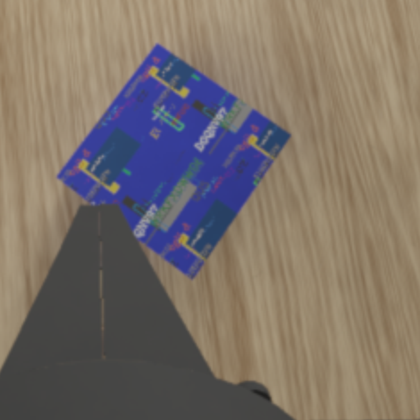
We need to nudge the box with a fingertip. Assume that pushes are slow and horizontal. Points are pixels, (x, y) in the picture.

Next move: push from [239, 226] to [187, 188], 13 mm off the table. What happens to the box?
It slides along with almost no turn.

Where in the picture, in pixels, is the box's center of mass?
[163, 163]

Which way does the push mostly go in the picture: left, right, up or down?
left
